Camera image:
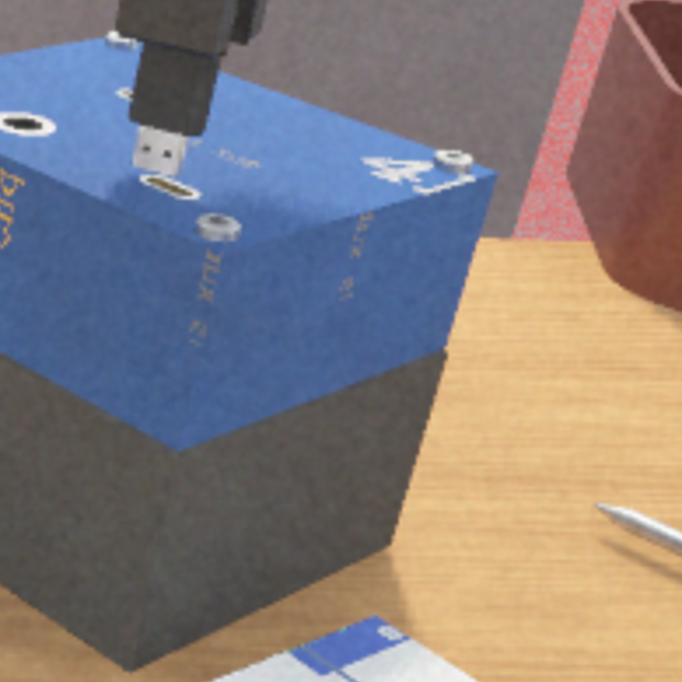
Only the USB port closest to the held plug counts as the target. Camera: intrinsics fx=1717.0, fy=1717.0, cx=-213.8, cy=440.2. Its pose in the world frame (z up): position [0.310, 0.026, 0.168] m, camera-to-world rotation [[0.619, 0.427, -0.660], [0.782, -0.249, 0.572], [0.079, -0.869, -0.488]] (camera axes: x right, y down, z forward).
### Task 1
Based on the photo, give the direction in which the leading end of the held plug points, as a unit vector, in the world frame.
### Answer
[0.05, -0.10, -0.99]
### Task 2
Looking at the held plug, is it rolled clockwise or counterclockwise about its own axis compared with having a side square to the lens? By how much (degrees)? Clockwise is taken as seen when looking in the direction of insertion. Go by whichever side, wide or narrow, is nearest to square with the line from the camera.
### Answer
Can't tell exactly from this view: probably between 27 degrees clockwise and 4 degrees counterclockwise. A closer look or another angle would help.
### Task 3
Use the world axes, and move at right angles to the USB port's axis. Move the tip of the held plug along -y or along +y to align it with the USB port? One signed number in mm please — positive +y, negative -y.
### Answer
+0.1
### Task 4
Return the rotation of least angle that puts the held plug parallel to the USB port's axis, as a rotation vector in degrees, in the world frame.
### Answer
[6, 3, 0]
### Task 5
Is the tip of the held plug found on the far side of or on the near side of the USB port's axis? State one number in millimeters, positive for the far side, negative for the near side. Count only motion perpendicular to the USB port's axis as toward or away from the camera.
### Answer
+1.9
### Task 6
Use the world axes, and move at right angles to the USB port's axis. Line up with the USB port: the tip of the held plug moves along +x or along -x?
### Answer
+x
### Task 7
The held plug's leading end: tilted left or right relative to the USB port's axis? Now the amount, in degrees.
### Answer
1 degree left
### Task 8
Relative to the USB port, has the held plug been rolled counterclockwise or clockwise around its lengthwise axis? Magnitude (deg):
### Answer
Unclear from this view: somewhere between 8 degrees counterclockwise and 39 degrees counterclockwise. A closer look or another angle would help.
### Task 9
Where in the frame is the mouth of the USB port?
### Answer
(169, 186)
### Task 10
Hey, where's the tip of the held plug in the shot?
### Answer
(155, 171)
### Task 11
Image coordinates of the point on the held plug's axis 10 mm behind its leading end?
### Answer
(169, 108)
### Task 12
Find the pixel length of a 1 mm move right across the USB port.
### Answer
6.5
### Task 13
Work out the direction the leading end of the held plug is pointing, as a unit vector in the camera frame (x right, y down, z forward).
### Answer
[-0.13, 0.91, 0.39]
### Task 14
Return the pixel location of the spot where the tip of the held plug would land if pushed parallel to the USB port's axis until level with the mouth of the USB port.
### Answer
(153, 180)
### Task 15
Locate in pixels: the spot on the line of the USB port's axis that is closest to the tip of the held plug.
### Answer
(171, 177)
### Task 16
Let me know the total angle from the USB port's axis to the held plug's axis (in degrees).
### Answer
7
